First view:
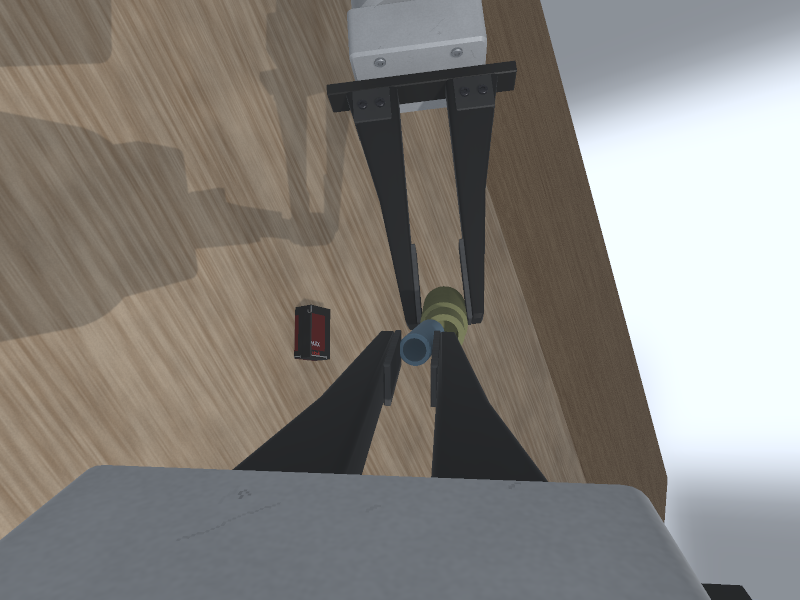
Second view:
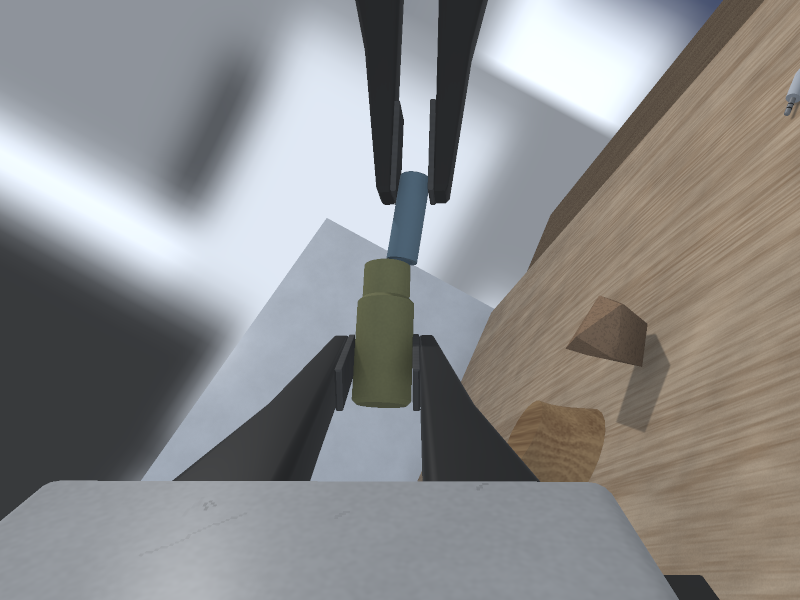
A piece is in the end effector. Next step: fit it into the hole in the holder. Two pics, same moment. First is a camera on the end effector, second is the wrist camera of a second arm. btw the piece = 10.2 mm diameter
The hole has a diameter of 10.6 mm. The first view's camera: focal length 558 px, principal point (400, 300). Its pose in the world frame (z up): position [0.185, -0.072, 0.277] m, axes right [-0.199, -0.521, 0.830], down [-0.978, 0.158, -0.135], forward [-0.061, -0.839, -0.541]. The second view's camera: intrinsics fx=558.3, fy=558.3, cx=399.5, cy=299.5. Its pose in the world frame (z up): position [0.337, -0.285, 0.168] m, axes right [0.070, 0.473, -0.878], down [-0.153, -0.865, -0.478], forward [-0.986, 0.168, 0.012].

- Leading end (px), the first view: (430, 333)
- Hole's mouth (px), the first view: (443, 334)
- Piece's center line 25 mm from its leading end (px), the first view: (417, 347)
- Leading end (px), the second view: (401, 261)
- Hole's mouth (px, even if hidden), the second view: (387, 267)
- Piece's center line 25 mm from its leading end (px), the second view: (413, 189)
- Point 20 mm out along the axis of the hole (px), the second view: (390, 211)
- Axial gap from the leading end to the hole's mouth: 1.7 mm
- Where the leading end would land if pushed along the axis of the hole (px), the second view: (401, 265)
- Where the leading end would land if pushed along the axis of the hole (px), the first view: (430, 332)
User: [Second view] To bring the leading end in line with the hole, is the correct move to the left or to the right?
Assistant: Left
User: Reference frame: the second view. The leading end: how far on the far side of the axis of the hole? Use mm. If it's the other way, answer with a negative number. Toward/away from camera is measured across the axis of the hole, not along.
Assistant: -1.6
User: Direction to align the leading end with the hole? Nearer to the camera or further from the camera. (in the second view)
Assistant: Further
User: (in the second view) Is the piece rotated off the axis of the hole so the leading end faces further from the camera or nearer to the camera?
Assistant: Further
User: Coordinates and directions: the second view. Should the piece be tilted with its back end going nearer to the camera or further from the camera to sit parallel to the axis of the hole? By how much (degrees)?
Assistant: Further, 7°
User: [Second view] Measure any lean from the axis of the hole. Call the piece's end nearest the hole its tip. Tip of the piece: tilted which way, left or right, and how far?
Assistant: 7° to the left
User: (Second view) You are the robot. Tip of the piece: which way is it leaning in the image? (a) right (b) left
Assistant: b
